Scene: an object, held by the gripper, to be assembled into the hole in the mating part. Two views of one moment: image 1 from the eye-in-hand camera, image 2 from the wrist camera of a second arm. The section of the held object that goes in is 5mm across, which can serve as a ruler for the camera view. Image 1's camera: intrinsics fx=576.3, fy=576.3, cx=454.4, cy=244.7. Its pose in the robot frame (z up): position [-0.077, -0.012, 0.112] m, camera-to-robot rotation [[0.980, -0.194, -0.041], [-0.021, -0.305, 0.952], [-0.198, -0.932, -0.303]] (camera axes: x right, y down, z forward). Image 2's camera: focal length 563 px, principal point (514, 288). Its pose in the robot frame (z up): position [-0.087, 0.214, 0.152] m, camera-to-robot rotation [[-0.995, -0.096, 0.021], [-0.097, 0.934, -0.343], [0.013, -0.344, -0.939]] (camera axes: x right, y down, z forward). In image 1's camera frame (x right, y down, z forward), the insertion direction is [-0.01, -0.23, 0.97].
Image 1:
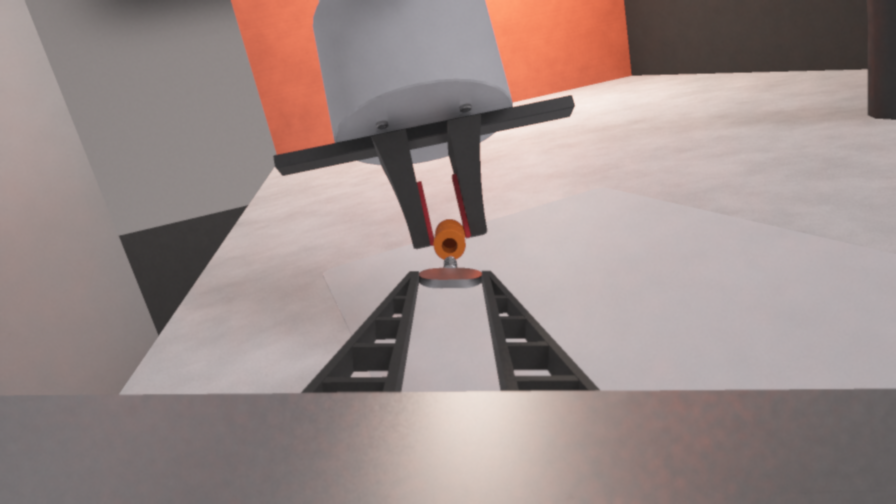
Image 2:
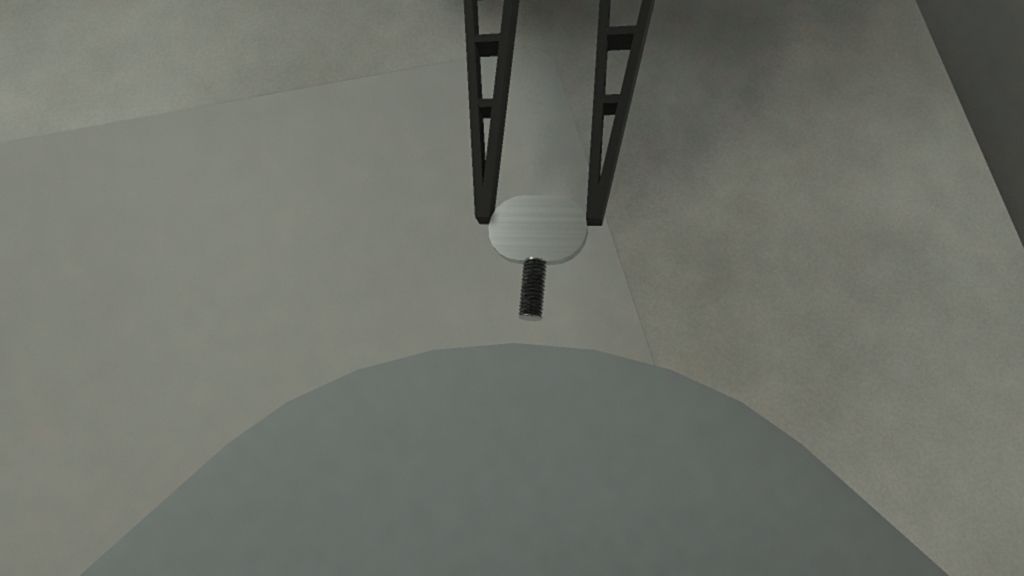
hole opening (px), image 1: (449, 245)
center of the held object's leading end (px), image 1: (450, 263)
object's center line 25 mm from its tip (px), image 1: (450, 283)
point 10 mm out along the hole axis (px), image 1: (449, 251)
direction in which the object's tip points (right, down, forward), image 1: [-0.01, -0.23, 0.97]
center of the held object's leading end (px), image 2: (530, 318)
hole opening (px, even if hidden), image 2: (522, 384)
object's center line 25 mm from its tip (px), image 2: (540, 202)
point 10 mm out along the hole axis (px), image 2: (526, 332)
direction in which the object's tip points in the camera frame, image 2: [-0.09, 0.96, -0.26]
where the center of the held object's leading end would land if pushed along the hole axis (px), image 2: (524, 386)
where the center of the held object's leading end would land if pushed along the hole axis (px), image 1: (450, 253)

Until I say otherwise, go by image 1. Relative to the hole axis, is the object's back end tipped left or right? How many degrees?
0°

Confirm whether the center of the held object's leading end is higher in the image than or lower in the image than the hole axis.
lower

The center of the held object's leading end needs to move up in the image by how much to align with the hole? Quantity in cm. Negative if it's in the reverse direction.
+0.3

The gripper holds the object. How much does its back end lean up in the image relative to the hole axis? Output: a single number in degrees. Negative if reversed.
0

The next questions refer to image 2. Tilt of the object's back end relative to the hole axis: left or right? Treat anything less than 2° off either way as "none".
none
